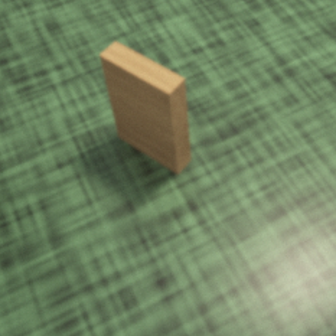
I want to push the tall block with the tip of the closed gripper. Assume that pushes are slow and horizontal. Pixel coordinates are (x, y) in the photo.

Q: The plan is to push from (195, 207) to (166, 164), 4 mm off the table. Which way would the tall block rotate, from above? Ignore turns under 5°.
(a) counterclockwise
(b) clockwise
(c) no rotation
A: a
